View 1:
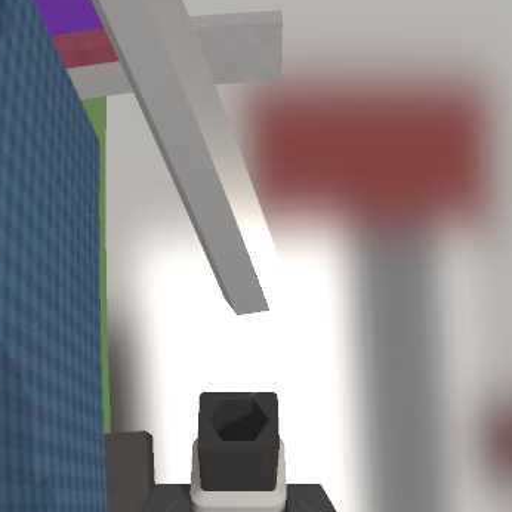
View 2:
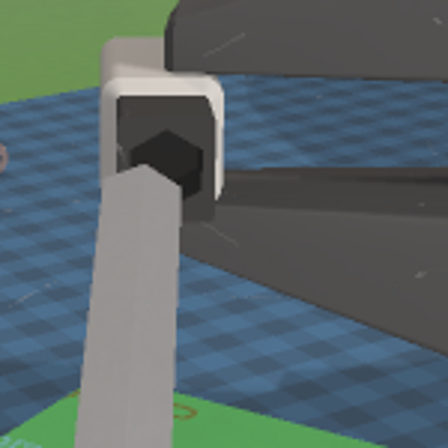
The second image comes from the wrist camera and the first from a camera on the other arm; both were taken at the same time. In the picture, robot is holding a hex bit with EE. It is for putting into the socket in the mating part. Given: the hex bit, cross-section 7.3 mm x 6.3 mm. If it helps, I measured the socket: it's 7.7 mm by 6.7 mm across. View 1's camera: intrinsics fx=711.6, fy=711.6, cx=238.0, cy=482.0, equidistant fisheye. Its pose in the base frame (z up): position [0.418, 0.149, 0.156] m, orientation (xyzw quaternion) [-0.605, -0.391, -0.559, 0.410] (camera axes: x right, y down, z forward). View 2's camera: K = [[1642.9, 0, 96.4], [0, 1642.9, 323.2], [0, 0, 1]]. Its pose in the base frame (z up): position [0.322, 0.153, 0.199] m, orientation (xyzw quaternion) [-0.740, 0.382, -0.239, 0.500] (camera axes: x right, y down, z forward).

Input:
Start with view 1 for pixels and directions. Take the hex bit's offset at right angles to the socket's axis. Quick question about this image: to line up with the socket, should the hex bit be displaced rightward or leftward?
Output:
It should be displaced leftward.
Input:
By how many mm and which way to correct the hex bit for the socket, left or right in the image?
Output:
2 mm left
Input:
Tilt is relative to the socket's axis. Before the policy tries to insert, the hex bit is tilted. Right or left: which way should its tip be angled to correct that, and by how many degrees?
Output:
Left, 18 degrees
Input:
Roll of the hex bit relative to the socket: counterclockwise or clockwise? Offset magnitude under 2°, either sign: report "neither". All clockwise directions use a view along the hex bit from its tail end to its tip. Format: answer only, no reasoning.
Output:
clockwise
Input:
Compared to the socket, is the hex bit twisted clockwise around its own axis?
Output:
yes
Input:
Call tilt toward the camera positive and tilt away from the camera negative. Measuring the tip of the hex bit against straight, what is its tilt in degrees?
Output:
+3°
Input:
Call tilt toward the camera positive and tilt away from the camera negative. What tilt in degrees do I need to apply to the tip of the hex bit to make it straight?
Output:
-3°
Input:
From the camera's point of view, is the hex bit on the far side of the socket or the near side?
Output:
The far side
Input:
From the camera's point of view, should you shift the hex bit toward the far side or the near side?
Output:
The near side
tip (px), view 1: [257, 296]
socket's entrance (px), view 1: [238, 419]
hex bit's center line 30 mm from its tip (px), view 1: [156, 47]
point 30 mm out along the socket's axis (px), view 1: [238, 228]
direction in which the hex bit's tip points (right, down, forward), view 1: [0.30, 0.56, 0.77]
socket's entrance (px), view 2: [166, 170]
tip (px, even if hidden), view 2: [140, 199]
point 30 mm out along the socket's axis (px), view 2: [182, 264]
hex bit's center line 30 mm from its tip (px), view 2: [122, 438]
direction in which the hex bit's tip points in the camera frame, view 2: [0.06, -0.60, 0.80]
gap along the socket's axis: 18 mm
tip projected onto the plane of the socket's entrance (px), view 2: [135, 148]
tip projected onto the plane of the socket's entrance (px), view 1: [254, 402]
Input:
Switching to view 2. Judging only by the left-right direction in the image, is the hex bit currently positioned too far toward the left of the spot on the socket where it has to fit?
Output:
Yes
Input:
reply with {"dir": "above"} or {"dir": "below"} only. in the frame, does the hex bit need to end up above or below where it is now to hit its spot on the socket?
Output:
{"dir": "below"}
